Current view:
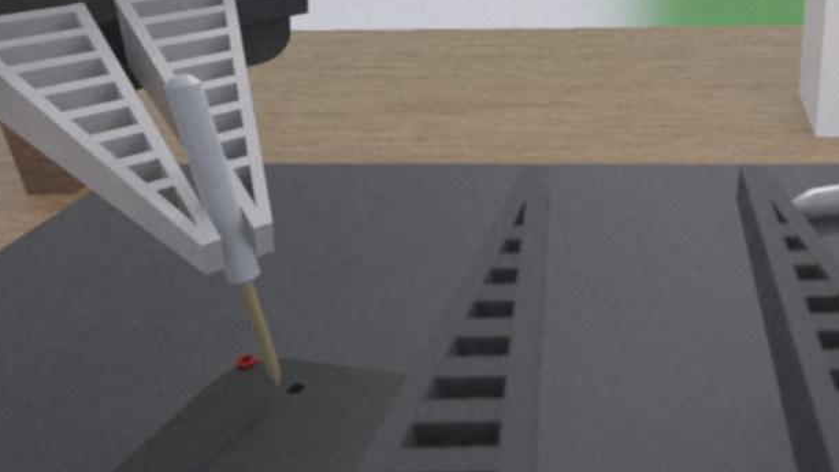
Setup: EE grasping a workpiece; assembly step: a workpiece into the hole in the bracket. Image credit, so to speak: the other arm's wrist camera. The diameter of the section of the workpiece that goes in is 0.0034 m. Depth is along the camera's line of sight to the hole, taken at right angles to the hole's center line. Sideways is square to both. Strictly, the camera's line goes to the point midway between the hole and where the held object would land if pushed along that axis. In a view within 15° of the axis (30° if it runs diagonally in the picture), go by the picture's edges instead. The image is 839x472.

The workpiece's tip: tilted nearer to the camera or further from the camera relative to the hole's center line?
nearer
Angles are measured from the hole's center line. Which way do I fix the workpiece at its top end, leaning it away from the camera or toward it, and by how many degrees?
Toward the camera, 6°
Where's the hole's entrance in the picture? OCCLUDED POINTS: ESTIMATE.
(295, 388)
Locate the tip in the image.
(278, 385)
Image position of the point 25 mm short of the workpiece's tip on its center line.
(255, 312)
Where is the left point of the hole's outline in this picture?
(286, 391)
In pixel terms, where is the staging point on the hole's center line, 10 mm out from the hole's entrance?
(288, 362)
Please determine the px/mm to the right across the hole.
3.6
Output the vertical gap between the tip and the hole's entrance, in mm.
4.3
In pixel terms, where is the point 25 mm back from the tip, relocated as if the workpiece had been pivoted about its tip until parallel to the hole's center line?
(259, 315)
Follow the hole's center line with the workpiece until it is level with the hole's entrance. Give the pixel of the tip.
(281, 396)
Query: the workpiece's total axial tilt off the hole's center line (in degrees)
6
